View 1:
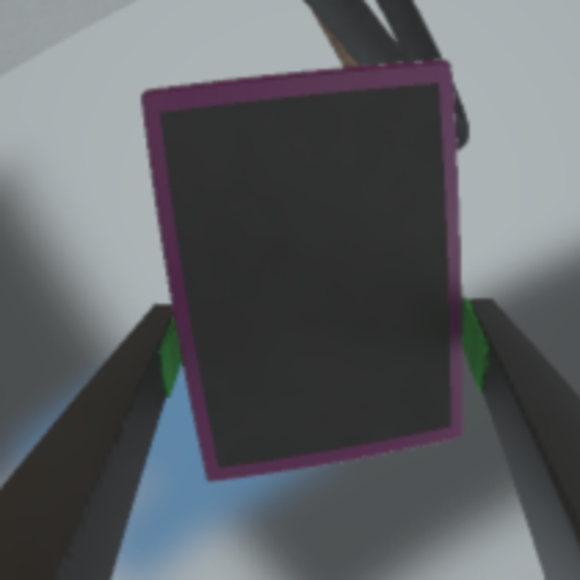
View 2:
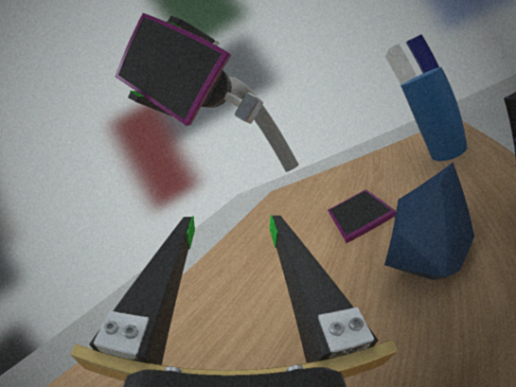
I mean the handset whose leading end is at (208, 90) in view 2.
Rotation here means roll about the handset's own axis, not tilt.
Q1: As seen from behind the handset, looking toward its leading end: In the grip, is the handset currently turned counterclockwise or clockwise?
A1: clockwise
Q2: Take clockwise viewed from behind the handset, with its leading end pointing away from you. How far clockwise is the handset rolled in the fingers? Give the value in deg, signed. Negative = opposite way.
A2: 10
